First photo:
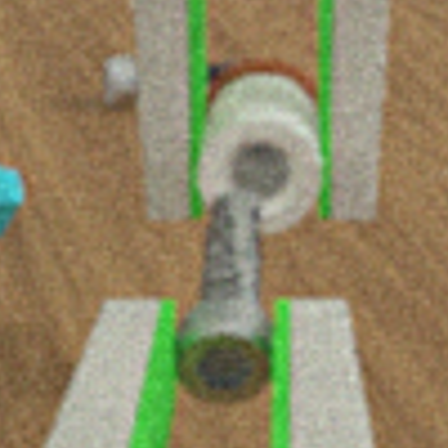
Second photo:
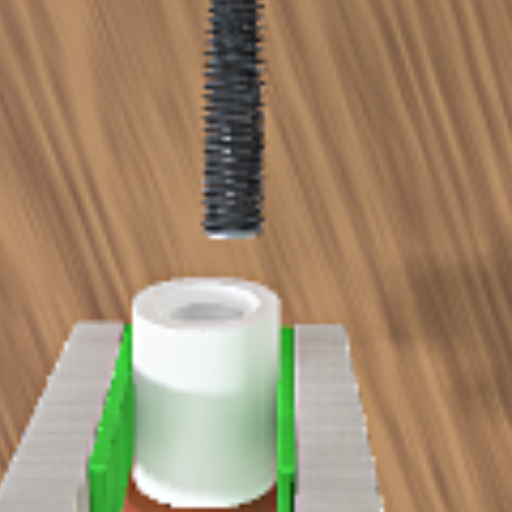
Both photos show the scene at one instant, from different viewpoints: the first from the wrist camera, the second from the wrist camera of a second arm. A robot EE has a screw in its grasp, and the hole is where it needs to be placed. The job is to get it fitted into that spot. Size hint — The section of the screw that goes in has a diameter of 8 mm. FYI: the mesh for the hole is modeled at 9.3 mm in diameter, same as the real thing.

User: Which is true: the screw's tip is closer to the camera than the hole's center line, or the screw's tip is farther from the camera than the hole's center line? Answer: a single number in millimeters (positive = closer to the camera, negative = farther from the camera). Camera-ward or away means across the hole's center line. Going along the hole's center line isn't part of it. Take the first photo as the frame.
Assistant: -2.5

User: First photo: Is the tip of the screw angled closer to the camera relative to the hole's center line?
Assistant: yes

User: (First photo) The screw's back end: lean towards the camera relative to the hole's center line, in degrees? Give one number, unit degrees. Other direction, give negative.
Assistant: -9.1
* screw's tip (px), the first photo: [236, 211]
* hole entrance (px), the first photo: [259, 177]
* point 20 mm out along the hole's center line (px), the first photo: [256, 228]
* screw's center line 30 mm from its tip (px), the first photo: [227, 333]
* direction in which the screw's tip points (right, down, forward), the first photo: [-0.01, -0.44, 0.90]
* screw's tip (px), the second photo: [233, 233]
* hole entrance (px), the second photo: [206, 302]
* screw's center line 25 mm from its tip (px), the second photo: [235, 28]
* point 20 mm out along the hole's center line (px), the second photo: [205, 144]
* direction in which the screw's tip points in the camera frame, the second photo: [-0.01, 1.00, 0.10]
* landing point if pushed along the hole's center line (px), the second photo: [233, 296]
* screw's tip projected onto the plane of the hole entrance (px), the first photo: [238, 191]

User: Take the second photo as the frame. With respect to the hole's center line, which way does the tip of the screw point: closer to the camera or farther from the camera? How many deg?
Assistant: closer, 9.1°

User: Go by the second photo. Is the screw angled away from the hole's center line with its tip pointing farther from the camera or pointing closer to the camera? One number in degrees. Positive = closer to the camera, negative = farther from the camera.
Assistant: 9.1
